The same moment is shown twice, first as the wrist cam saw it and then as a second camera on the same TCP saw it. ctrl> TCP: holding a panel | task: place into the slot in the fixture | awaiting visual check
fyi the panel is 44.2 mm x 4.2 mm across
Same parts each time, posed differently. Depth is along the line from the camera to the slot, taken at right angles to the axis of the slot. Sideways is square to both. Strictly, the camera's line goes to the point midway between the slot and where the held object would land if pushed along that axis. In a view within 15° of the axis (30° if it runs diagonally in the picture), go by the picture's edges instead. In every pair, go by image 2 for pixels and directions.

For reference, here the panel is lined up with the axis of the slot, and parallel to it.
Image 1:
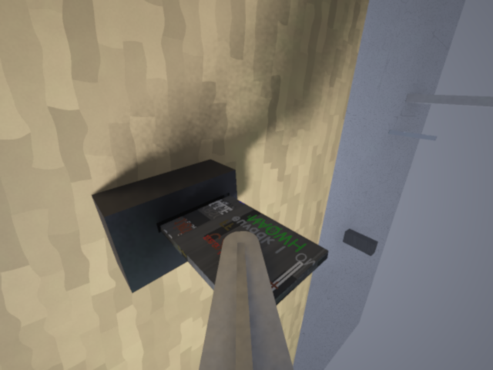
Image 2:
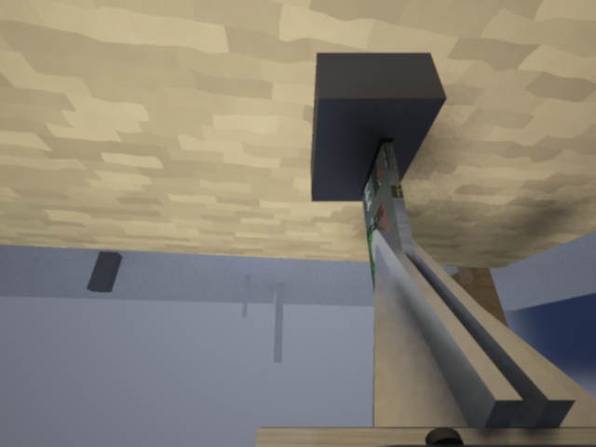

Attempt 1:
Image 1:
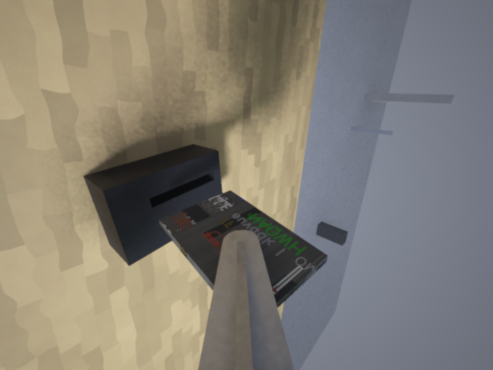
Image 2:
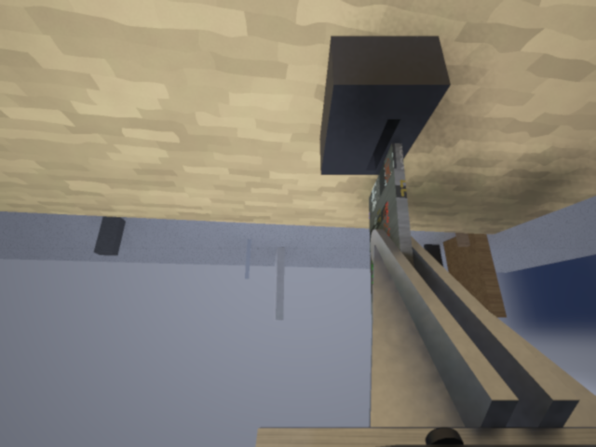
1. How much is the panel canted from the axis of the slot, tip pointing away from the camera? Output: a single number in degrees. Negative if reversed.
9
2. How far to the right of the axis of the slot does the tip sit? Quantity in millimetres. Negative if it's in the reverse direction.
-0.5
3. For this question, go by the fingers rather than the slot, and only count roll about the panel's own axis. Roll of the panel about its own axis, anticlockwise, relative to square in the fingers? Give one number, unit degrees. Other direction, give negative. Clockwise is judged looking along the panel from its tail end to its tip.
0
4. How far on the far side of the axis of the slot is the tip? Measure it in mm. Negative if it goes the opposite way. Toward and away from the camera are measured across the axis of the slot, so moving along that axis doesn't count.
-6.6
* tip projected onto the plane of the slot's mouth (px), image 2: [378, 141]

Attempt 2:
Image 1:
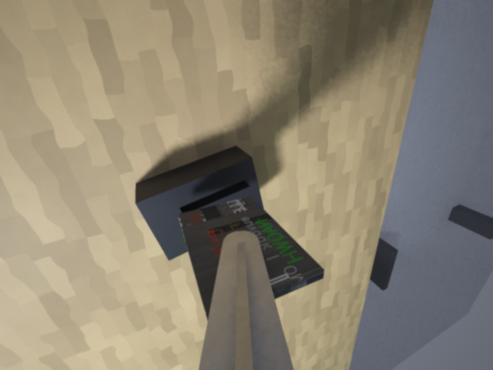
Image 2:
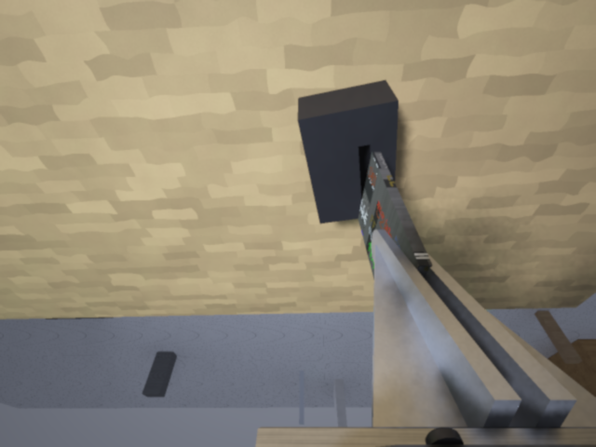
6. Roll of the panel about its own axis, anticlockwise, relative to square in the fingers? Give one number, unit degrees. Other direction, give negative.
0
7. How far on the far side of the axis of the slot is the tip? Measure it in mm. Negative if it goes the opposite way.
-3.4
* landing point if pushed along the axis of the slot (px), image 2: [364, 176]

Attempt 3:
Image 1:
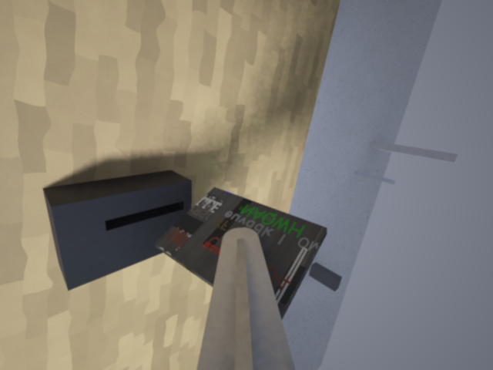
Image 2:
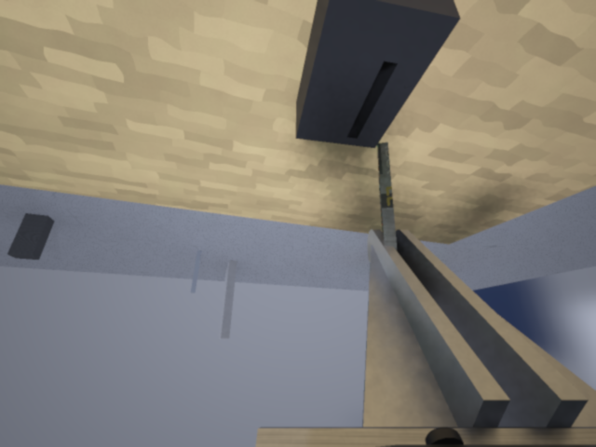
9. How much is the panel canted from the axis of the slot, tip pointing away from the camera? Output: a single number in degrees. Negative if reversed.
-7
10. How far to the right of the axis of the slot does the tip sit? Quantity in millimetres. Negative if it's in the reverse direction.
2.8
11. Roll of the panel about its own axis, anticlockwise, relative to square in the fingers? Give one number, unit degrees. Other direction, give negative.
16
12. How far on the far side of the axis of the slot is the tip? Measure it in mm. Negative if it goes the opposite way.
12.4
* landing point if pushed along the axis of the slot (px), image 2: [376, 122]

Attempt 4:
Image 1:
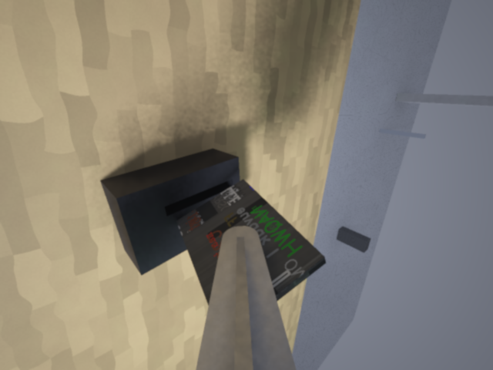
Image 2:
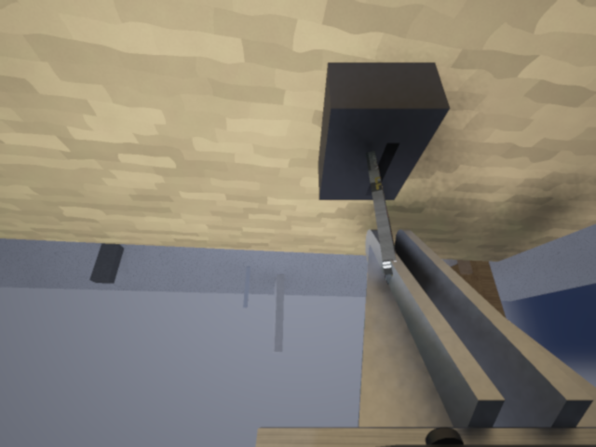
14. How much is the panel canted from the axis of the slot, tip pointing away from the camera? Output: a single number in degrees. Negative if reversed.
17
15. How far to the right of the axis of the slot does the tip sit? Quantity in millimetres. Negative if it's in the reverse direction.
-2.2
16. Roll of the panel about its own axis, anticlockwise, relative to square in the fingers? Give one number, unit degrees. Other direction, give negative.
21
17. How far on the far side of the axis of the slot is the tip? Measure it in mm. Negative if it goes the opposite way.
0.9
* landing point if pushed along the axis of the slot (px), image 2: [376, 174]

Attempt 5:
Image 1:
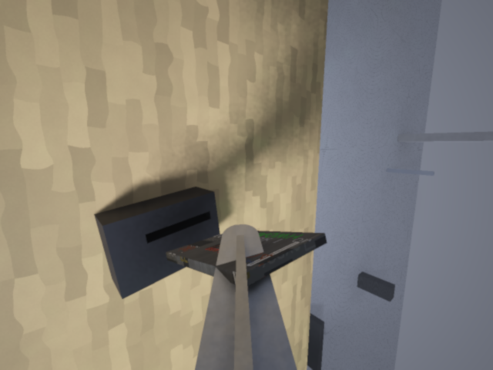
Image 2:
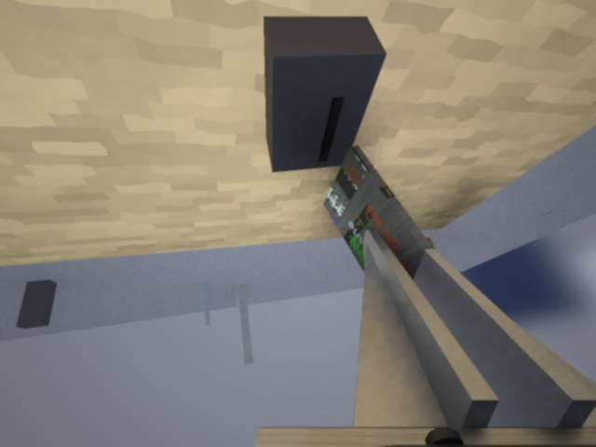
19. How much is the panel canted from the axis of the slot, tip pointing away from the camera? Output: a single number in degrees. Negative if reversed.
-6
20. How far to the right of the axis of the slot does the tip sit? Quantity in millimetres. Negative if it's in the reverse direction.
-2.4
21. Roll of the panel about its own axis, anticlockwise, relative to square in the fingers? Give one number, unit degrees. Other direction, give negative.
-12
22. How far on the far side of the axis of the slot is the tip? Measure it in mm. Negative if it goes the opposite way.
-1.1
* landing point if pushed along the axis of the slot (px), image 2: [324, 134]
